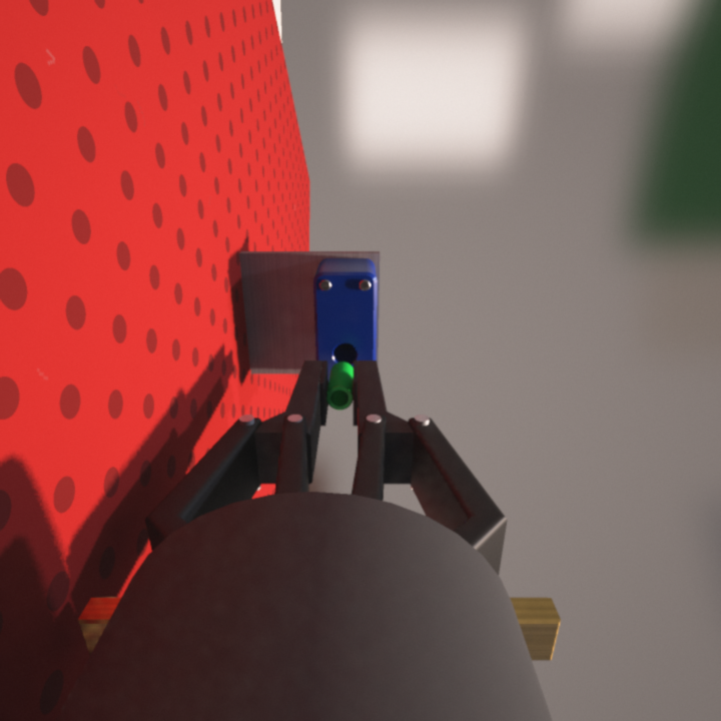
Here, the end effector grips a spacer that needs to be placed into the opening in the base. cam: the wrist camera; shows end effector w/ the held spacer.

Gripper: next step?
Swing the spacer's rear end 2 degrees away from the camera, pivoting on its tip. Shift the spacer 0.6 mm right and 4.6 mm toward the camera. Then slide it straight in.
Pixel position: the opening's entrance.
(345,354)
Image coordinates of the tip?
(342,373)
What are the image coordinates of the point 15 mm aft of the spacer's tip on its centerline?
(340,386)
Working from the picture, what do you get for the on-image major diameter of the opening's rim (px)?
24
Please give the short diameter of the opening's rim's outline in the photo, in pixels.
22
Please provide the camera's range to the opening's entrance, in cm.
22.7 cm
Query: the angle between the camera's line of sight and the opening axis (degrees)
22
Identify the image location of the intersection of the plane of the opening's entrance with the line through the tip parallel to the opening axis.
(343,363)
